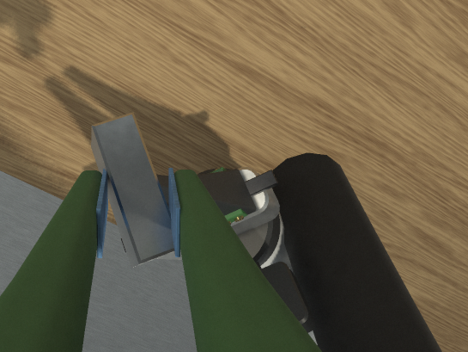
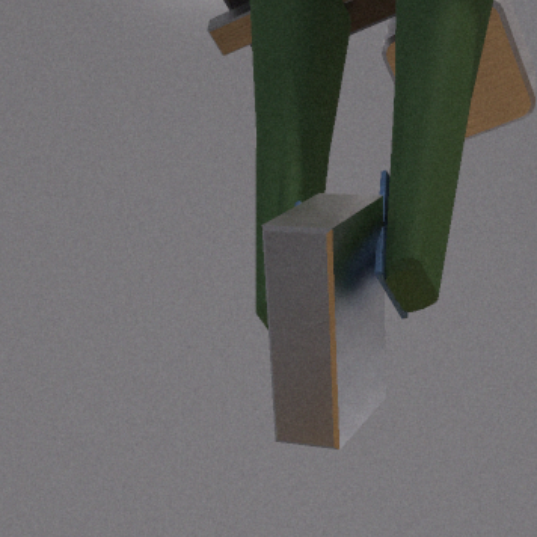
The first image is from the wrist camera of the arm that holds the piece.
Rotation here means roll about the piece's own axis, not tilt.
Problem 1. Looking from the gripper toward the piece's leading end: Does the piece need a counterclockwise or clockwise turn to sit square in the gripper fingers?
Clockwise
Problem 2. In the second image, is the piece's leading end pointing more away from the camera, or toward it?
Toward
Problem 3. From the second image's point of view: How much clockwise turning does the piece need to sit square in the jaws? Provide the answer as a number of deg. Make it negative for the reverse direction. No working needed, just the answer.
-19
